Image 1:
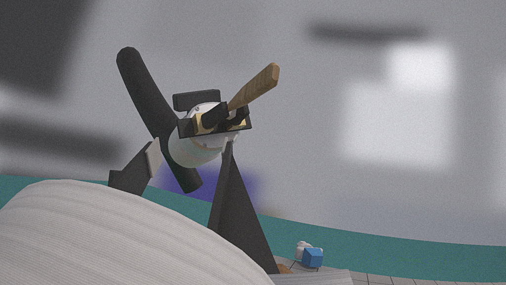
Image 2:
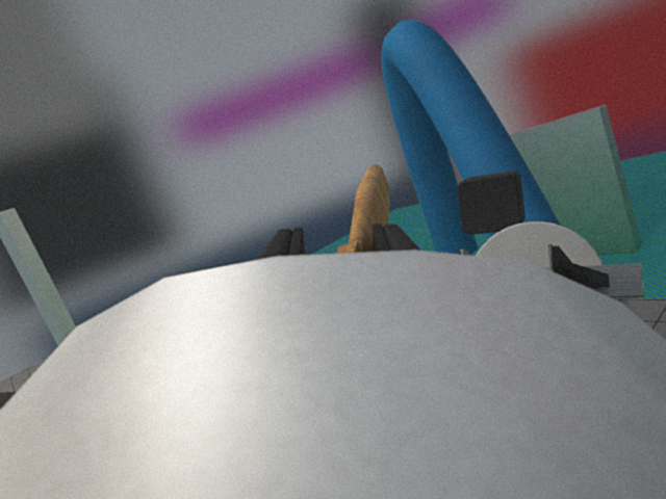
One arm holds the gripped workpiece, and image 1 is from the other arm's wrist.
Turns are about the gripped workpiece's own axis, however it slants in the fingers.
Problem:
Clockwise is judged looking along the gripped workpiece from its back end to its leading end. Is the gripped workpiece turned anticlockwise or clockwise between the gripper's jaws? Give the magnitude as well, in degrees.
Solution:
19 deg anticlockwise
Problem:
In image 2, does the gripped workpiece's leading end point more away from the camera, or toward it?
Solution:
away
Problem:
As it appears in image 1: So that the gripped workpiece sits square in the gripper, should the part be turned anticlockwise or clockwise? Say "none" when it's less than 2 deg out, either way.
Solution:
anticlockwise
